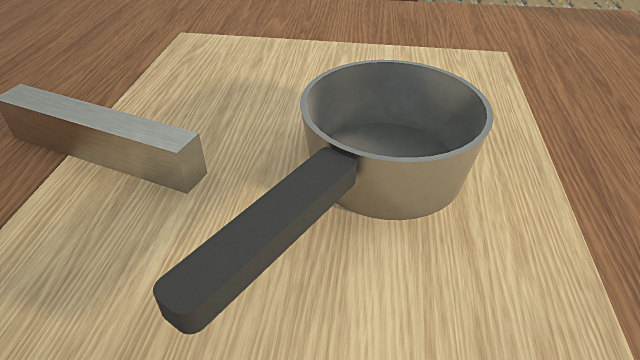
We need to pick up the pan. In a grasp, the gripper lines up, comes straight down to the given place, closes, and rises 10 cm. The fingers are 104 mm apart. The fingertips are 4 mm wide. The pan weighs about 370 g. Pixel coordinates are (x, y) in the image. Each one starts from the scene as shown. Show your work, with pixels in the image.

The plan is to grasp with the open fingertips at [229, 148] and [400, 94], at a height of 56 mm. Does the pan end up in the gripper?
Way in: clear.
Between the pads: nothing. They close 8 mm short of it.
Answer: No.

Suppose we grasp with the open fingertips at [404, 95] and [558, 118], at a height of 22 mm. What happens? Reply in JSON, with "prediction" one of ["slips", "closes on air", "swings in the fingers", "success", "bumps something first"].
Way in: a finger hits the pan at [408, 61].
Answer: {"prediction": "bumps something first"}
